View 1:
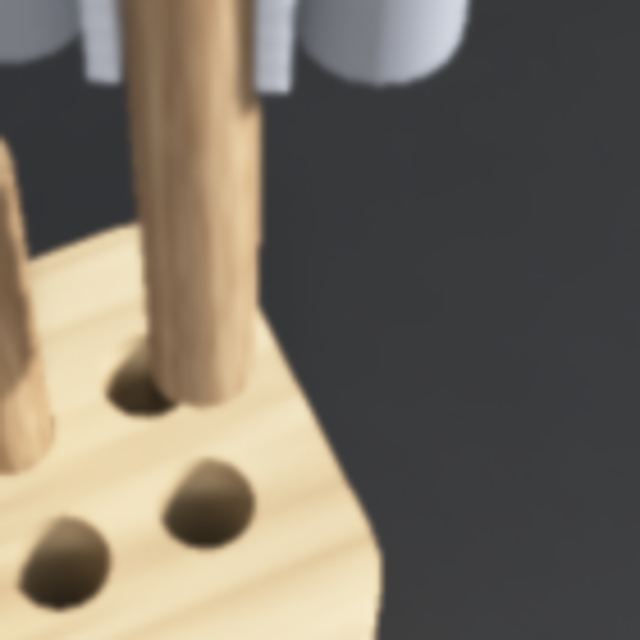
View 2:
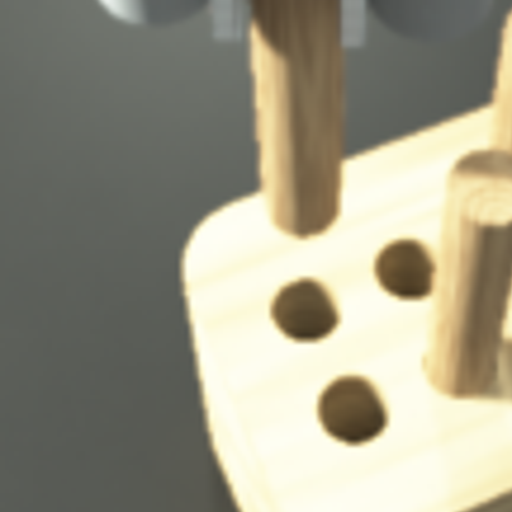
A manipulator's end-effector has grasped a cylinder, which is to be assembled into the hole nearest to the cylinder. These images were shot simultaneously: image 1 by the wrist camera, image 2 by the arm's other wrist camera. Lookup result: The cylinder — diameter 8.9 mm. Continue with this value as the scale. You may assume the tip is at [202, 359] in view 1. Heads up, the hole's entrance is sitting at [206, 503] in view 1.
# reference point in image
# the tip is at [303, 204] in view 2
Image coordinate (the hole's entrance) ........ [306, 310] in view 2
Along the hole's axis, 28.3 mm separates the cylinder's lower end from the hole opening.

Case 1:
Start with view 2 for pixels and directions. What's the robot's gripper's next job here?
It's lined up and straight, so slide it straight in.
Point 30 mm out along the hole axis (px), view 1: [201, 350]
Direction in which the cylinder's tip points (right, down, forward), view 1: [0.02, 0.59, 0.81]
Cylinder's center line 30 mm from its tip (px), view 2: [299, 54]
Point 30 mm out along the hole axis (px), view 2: [303, 196]
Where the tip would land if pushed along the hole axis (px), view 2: [306, 310]
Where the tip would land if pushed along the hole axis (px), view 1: [206, 502]
